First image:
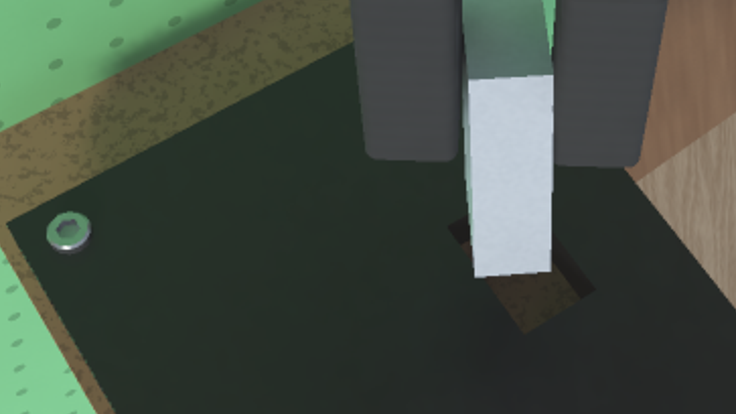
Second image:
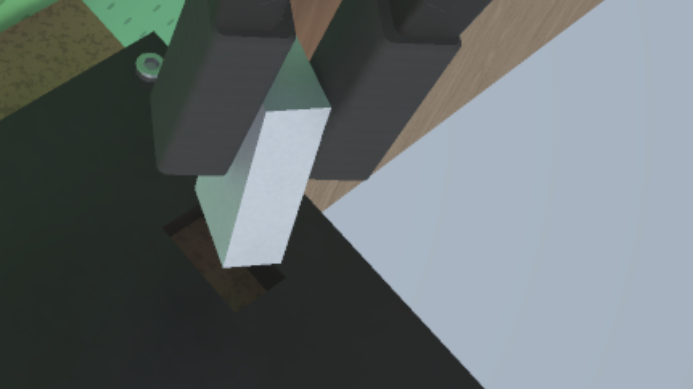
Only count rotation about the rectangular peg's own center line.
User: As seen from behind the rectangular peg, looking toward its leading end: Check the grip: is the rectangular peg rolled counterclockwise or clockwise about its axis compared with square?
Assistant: counterclockwise
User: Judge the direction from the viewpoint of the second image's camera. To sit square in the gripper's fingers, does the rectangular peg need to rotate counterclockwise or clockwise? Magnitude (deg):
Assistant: 6° clockwise
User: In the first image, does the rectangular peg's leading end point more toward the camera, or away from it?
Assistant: away
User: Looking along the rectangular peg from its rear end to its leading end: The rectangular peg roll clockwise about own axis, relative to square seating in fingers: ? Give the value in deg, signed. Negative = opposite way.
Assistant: -6
